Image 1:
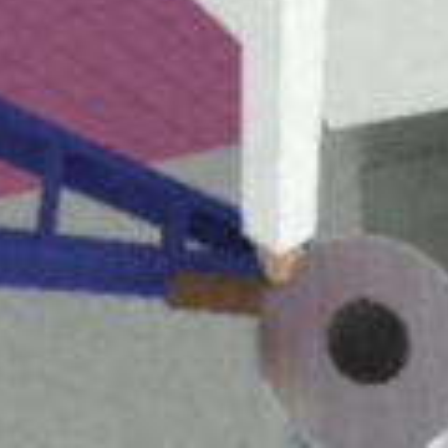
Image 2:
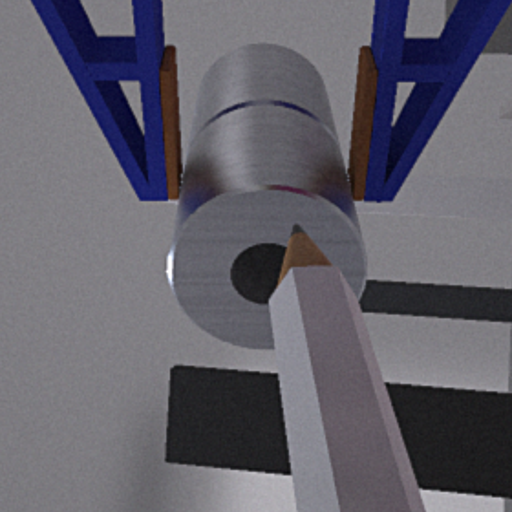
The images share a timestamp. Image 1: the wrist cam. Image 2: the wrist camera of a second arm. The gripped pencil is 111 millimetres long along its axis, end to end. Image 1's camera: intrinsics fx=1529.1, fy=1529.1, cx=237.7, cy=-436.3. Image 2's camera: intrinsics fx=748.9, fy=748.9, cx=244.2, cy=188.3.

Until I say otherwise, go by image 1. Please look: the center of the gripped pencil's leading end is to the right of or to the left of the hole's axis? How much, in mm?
Left, 9.0 mm

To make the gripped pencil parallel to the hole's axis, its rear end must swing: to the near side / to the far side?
Near side

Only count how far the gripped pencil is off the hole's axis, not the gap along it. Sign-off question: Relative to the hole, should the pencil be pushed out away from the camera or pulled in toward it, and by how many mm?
In toward the camera, 0.8 mm

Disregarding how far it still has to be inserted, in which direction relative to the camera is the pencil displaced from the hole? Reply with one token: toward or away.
away
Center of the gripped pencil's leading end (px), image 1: (277, 287)
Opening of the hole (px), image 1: (367, 341)
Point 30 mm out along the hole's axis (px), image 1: (403, 172)
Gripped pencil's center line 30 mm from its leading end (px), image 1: (281, 90)
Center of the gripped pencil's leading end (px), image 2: (296, 226)
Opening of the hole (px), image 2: (267, 274)
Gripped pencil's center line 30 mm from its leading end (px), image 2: (353, 476)
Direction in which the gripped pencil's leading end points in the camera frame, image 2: [-0.05, -0.43, 0.90]
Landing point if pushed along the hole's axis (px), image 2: (293, 202)
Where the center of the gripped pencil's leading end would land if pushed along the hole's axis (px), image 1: (274, 311)
